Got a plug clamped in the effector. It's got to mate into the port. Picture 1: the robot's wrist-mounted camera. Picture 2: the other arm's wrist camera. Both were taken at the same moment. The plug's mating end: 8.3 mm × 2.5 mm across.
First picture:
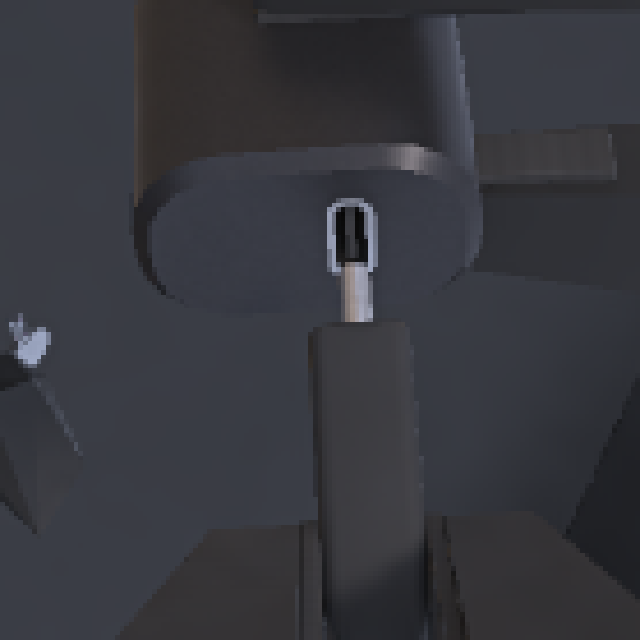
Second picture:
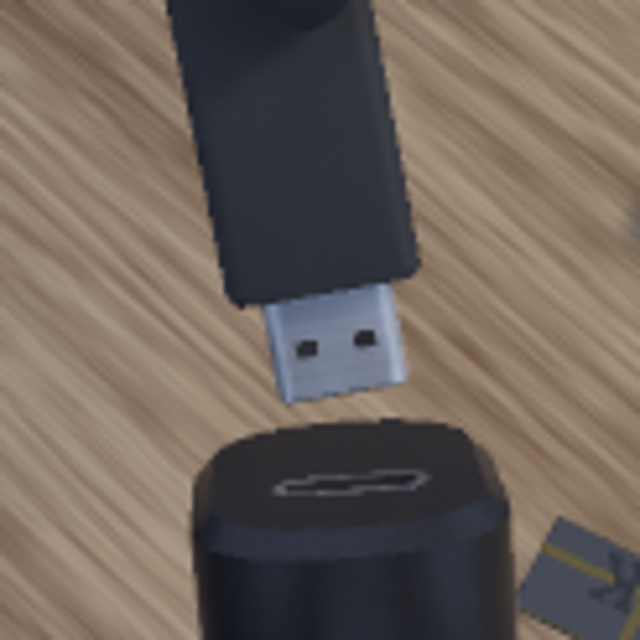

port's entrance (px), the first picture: [351, 239]
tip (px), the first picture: [354, 291]
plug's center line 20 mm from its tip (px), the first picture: [369, 498]
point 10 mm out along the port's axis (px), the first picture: [358, 327]
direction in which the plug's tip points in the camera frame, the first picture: [0.00, -0.88, 0.48]
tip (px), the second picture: [344, 391]
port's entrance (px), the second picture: [351, 484]
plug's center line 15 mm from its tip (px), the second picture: [299, 158]
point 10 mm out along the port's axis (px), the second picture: [338, 329]
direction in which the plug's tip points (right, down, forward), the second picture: [0.20, 0.92, 0.34]
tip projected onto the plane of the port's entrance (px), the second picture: [352, 483]
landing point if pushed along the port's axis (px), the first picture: [350, 238]
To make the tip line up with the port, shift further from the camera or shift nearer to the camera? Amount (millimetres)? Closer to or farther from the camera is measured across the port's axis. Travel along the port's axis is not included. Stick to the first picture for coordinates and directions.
0.1 mm further
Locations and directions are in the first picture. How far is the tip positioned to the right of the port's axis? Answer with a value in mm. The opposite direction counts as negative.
-0.1
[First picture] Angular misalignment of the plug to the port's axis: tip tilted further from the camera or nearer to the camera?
nearer
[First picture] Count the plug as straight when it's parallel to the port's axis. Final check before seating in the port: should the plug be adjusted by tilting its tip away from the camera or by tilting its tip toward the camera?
It should be adjusted by tilting its tip 6° away from the camera.
